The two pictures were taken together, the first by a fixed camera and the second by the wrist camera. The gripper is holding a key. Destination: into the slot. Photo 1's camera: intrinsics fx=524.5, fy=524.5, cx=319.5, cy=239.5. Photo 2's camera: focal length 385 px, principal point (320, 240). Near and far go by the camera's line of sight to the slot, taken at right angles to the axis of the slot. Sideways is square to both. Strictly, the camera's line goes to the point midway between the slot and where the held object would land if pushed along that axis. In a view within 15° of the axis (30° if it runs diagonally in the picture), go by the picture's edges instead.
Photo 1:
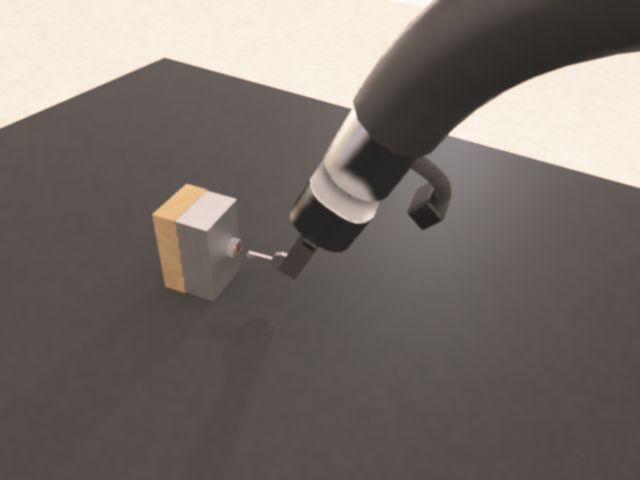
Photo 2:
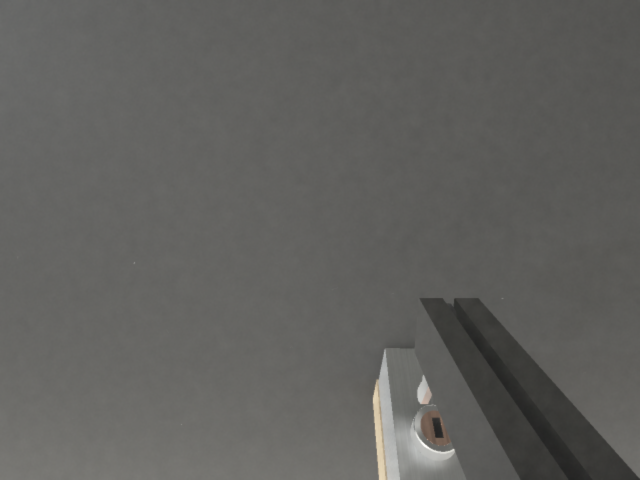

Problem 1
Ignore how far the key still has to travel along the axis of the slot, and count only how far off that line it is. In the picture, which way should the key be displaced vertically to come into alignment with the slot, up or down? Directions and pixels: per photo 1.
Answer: Up
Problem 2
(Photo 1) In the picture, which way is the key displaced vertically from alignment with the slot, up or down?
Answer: Down
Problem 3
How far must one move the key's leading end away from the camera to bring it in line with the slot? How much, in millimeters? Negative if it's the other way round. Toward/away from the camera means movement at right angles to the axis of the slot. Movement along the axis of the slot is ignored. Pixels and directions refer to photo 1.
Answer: -10.4
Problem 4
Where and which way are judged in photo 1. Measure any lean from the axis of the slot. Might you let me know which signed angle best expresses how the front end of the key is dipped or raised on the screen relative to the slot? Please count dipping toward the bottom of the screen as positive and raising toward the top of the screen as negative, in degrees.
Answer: +2°
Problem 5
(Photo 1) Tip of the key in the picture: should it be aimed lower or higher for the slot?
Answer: higher
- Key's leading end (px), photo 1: (246, 254)
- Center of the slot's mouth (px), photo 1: (238, 249)
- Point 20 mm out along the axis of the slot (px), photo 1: (256, 254)
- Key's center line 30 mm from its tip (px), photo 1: (274, 261)
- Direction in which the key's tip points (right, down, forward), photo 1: [-0.93, -0.23, 0.28]
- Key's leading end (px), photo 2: (421, 398)
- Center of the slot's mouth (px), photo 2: (437, 427)
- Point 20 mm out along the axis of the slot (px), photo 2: (449, 403)
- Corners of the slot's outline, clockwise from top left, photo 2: (431, 417), (439, 417), (443, 438), (435, 437)
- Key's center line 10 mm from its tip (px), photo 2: (425, 386)
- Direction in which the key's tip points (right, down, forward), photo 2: [0.00, 0.72, 0.70]
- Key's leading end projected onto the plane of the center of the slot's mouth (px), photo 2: (418, 404)
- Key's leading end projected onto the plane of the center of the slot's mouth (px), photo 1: (241, 252)
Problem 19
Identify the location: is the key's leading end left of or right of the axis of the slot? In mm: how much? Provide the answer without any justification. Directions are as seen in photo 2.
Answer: Left, 9.5 mm
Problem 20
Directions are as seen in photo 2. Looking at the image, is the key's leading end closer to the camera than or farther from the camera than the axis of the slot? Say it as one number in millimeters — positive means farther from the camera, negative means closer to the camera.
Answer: 4.7
